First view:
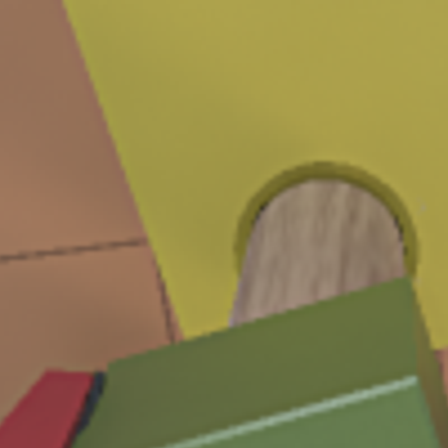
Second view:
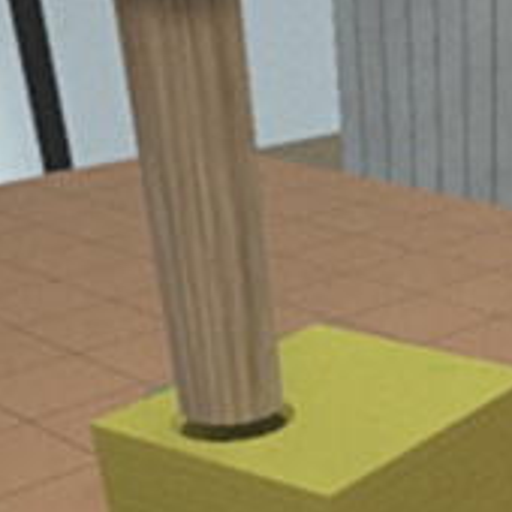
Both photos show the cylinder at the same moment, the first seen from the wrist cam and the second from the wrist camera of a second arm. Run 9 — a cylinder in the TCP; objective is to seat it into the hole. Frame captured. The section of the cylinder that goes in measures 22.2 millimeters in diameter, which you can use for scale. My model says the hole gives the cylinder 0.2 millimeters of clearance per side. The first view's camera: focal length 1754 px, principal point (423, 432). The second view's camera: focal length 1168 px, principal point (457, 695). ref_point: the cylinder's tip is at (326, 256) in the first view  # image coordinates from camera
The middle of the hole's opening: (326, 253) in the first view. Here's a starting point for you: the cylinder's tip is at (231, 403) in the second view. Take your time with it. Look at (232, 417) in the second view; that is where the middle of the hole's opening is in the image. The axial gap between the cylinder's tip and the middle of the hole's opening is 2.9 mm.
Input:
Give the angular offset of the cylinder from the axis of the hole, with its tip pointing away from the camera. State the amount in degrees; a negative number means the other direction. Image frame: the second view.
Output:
0
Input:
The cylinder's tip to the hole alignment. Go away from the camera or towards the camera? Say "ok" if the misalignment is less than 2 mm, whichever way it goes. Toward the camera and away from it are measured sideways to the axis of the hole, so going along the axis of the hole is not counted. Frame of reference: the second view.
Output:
ok
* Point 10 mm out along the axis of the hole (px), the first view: (324, 271)
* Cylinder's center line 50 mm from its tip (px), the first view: (315, 370)
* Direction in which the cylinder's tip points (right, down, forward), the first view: [-0.03, -0.36, 0.93]
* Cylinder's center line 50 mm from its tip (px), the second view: (197, 149)
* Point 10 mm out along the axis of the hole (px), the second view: (226, 371)
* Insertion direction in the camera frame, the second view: [0.02, 0.81, 0.58]
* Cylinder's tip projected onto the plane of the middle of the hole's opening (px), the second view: (233, 416)
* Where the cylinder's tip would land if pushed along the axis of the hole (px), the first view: (326, 251)
